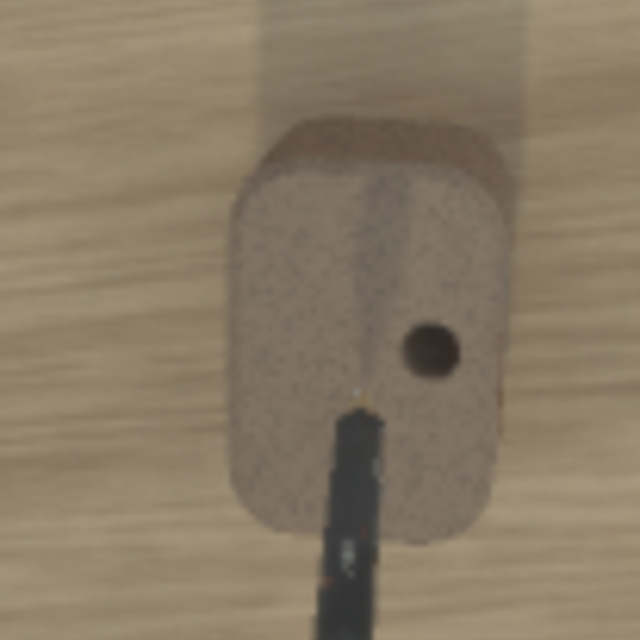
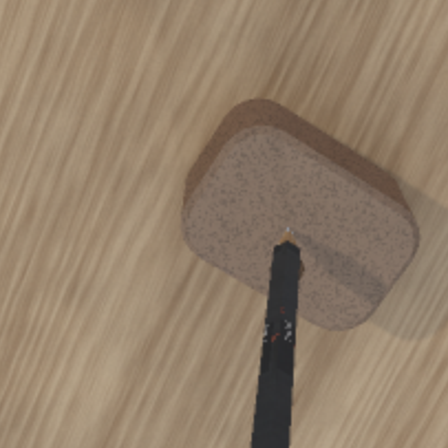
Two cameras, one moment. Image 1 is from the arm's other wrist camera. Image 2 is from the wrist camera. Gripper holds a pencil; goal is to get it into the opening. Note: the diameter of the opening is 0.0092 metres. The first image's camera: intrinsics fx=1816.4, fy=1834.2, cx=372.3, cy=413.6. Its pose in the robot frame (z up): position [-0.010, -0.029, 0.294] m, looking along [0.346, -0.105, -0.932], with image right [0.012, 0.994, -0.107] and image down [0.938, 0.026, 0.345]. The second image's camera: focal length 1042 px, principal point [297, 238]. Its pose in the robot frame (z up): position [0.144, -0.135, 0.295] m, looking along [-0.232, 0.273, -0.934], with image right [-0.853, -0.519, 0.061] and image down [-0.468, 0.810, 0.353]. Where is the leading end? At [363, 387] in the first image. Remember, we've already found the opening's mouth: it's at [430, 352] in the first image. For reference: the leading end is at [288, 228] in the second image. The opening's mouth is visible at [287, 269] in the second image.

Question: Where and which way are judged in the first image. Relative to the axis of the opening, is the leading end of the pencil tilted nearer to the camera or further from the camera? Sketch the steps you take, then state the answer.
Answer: Leading end at [363, 387]
50 mm back along its center line: [351, 536]
If it were straight, that would be at [319, 518]
The difference has a component of 9.5 px further from the camera
At about 7.16 px/mm, that's 9.5 / 7.16 = 1.3 mm
Its back end leans asin(1.3 / 50) = 1° that way, so its leading end points nearer to the camera
Answer: Nearer

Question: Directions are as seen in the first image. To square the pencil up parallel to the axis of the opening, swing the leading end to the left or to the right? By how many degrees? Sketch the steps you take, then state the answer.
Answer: Leading end at [363, 387]
50 mm back along its center line: [351, 536]
If it were straight, that would be at [319, 518]
The difference has a component of 36.0 px to the right
At about 7.81 px/mm, that's 36.0 / 7.81 = 4.6 mm
Its back end leans asin(4.6 / 50) = 5° that way, so its leading end points to the left
Answer: Right, 5 degrees

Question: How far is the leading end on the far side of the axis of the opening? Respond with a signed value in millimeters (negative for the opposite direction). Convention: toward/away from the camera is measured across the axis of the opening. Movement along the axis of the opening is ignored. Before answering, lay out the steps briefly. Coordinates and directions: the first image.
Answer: The first image: leading end at [363, 387], opening at [430, 352]
The second image: leading end at [288, 228], opening at [287, 269]
Let g be the gap along the axis, d the offset away from the first image's camera, and s the offset to the right in the first image
s ≈ -8.3 mm
In the first image it looks 7.6 mm out along the axis: 0.32 g + 0.95 d + 0.04 s = 7.6
In the second image it looks -10.7 mm out along the axis: 0.38 g - 0.75 d + 0.54 s = -10.7
Solving: g = 0.1 mm, d = 8.3 mm
Answer: 8.3
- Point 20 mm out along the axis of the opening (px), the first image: [419, 396]
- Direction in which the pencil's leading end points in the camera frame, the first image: [0.03, -0.39, 0.92]
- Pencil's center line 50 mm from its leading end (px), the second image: [281, 314]
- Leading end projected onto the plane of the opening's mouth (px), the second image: [288, 228]
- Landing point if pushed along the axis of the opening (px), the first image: [363, 386]

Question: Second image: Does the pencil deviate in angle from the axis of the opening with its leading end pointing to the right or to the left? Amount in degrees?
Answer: Right, 5 degrees

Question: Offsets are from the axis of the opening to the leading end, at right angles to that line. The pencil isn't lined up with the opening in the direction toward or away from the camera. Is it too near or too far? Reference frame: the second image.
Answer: Too near

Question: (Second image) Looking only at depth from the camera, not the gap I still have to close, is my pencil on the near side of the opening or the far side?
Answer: It's on the near side.
